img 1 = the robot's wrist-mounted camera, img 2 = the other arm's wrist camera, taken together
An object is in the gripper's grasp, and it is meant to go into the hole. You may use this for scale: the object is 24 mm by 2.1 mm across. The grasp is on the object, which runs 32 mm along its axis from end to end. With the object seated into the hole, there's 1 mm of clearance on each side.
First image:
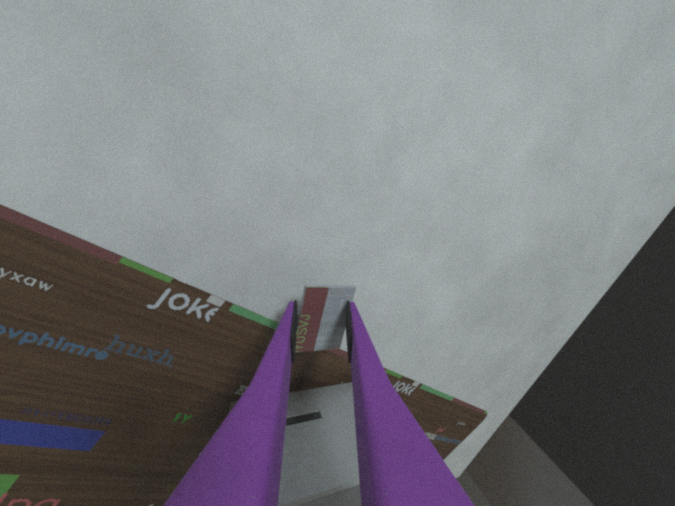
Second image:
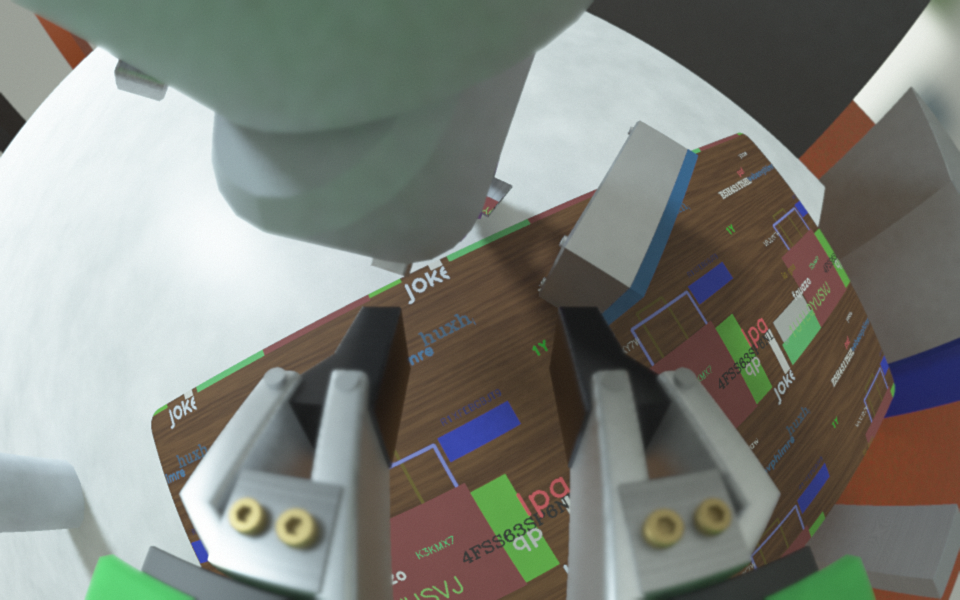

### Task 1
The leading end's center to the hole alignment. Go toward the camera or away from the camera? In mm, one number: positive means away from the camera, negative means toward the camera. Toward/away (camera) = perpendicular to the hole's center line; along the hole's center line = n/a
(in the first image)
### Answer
-3.7
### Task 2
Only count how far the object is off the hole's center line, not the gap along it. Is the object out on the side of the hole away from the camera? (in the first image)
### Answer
Yes
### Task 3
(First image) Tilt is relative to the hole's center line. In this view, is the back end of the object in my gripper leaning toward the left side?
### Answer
Yes
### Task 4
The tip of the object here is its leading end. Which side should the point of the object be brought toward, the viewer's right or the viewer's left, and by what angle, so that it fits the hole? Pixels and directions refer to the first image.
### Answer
The viewer's left, 3°
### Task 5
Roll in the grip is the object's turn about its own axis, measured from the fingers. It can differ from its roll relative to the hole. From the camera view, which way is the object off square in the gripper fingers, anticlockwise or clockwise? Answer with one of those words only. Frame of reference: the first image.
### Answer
anticlockwise
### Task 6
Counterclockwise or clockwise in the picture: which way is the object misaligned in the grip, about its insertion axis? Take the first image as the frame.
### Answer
counterclockwise
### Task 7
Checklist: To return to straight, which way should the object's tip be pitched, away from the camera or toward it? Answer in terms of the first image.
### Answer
The tip should be pitched 7° away from the camera.
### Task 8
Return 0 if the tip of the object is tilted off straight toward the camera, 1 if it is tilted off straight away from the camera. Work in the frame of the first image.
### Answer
0
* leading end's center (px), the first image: (316, 349)
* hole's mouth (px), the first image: (296, 419)
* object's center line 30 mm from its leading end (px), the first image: (330, 290)
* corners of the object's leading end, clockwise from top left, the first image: (290, 350), (338, 345), (339, 348), (292, 352)
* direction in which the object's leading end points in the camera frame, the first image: [-0.22, 0.93, 0.30]
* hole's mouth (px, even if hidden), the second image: (570, 238)
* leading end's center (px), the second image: (500, 200)
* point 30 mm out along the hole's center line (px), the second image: (519, 209)
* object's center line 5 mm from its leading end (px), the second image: (492, 197)
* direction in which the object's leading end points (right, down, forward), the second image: [0.83, 0.49, -0.28]
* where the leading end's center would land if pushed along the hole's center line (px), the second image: (569, 240)
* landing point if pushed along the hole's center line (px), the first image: (296, 412)
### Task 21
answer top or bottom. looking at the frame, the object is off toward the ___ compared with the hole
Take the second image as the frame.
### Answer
bottom
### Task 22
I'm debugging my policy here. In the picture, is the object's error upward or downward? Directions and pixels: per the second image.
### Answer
Downward
